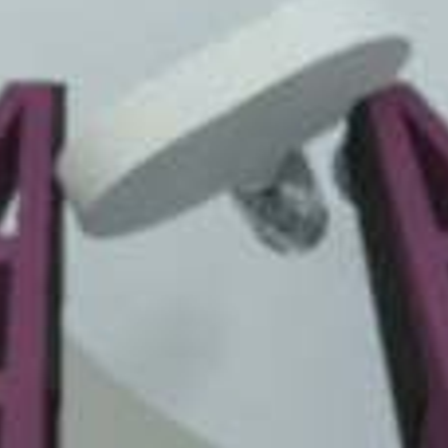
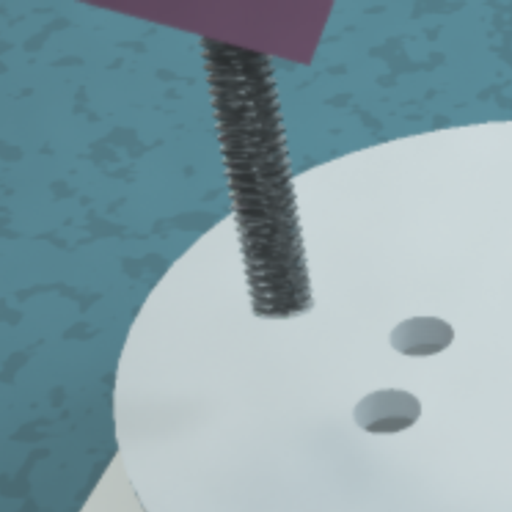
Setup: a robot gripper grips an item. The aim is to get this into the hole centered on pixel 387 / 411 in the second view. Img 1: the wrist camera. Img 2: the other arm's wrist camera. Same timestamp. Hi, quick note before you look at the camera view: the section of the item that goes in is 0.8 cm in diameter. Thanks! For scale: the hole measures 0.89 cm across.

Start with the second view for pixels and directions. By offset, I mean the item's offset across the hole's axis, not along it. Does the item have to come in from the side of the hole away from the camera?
Yes
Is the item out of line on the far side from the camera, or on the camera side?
On the far side from the camera, 6 mm.
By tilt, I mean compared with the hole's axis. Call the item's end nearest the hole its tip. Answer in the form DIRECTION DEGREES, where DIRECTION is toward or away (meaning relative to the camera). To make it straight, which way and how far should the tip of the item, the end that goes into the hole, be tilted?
away 18
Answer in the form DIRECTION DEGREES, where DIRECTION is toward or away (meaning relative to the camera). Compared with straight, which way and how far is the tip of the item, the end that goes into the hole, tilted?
toward 18
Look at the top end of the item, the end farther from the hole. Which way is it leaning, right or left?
Right
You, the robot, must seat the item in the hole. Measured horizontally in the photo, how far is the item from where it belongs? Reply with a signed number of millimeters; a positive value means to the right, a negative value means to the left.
-10 mm
